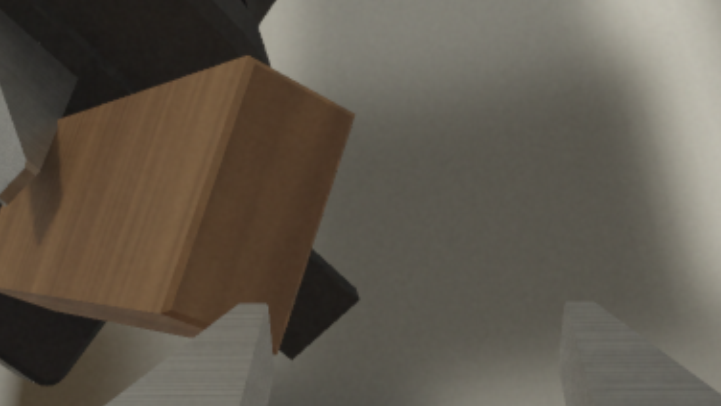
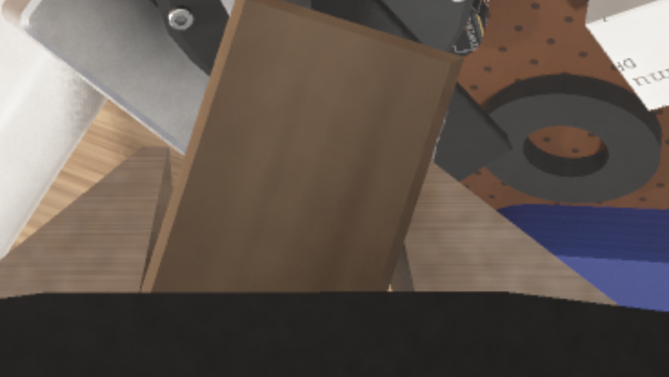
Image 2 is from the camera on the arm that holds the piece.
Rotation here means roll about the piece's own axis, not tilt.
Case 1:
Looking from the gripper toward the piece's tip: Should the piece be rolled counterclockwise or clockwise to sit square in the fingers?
counterclockwise
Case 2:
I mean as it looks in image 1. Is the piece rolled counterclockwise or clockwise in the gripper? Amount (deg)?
18.3 deg counterclockwise
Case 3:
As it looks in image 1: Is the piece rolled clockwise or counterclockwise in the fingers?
counterclockwise
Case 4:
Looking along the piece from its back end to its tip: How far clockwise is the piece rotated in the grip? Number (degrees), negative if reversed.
18.3
